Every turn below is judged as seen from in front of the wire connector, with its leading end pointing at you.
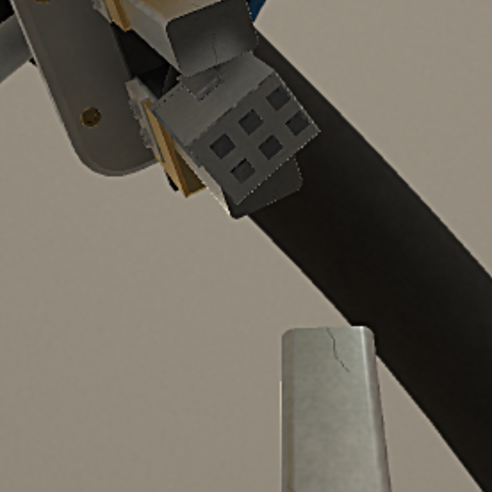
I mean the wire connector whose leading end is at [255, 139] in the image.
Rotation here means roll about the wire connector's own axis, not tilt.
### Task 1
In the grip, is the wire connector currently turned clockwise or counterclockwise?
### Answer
Counterclockwise

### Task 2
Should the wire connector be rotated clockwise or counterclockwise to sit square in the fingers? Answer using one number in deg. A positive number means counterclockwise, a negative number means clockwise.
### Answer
-19
